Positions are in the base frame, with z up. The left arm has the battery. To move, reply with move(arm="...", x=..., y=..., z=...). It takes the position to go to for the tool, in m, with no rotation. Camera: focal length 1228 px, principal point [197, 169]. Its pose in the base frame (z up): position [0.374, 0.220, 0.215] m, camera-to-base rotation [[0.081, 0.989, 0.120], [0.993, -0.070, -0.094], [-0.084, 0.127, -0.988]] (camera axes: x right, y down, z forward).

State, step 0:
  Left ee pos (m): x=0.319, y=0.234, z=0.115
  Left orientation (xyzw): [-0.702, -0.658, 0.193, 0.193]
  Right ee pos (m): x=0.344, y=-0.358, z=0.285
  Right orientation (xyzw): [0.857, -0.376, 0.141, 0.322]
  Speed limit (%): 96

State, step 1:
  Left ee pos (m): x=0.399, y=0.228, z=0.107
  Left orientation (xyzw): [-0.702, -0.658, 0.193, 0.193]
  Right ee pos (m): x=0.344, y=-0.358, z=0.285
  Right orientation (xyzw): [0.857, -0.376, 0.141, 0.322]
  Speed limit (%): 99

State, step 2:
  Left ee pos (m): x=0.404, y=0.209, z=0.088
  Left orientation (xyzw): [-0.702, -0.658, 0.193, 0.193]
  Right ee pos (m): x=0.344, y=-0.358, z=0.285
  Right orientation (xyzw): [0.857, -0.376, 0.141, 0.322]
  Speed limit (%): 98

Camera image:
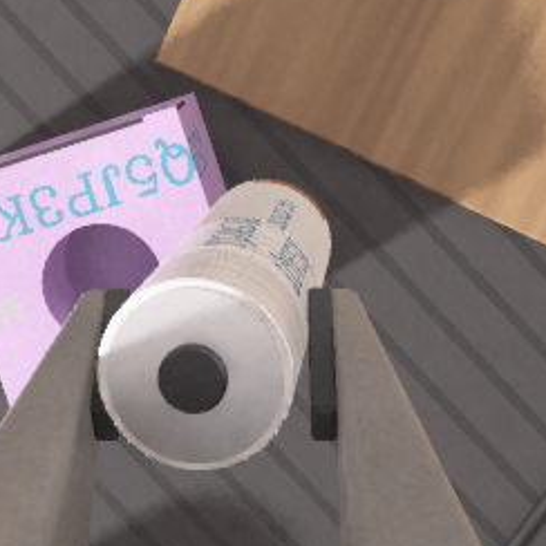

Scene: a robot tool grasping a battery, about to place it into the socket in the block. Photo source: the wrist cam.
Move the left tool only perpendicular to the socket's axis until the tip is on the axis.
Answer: move(arm="left", x=0.411, y=0.183, z=0.088)
